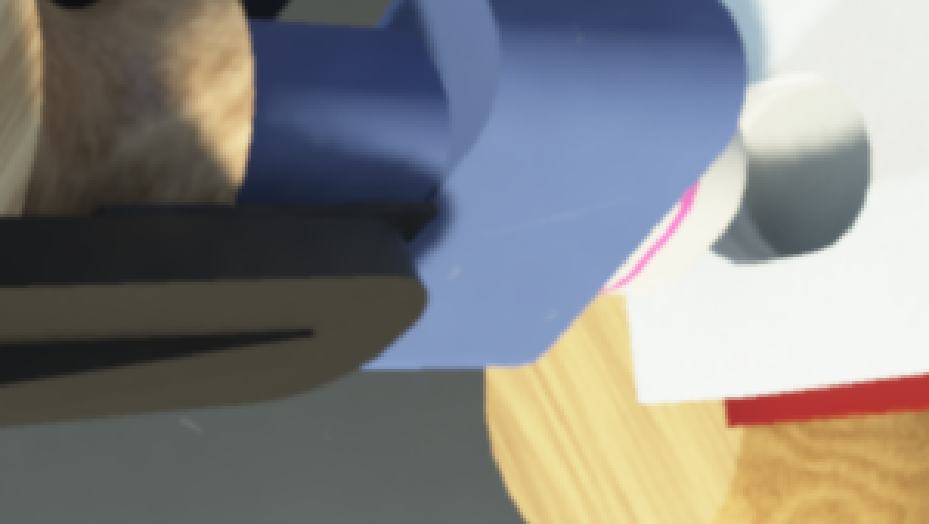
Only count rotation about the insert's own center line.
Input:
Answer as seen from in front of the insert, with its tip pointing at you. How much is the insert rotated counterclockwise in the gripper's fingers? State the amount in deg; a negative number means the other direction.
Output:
-4.0
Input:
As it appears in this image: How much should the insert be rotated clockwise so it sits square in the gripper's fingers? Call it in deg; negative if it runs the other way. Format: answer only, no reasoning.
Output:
4.0
